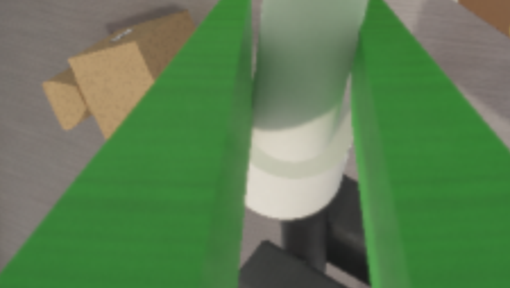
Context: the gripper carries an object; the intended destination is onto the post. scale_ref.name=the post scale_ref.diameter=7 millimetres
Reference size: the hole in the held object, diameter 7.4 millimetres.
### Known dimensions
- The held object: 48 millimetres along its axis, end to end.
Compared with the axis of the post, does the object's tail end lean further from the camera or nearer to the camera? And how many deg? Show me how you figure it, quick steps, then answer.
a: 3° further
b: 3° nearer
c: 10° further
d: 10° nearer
If it were straight, the object would be seen about 30° from end-on
It's seen about 27° from end-on
Its tail end leans 30 - 27 = 3° nearer to the camera, so its leading end points further from the camera
So: b
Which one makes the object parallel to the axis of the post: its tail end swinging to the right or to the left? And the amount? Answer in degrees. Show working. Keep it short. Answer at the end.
Leading end at (283, 168)
30 mm back along its center line: (305, 50)
If it were straight, that would be at (278, 37)
The difference has a component of 26.7 px to the right
At about 8.92 px/mm, that's 26.7 / 8.92 = 3.0 mm
Its tail end leans asin(3.0 / 30) = 6° that way, so its leading end points to the left
So: left, 6°
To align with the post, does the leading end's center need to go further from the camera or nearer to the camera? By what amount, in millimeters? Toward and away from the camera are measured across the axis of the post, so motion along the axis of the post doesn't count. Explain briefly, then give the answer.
Leading end at (283, 168), post at (303, 205)
Gap along the axis ≈ 12.3 mm
Pushed straight on, it lands at (285, 209)
Its miss has a component of 3.2 px nearer to the camera
Scale that way ≈ 5.9 px/mm
Offset = 3.2 / 5.9 = 0.5 mm
So: further, 0.5 mm
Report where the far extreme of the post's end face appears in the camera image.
(302, 185)
